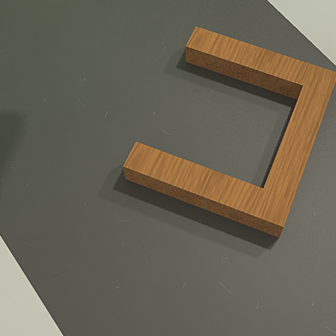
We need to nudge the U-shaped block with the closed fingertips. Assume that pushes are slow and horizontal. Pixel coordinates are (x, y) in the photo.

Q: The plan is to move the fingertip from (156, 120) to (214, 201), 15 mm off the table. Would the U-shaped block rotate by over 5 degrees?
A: Yes.
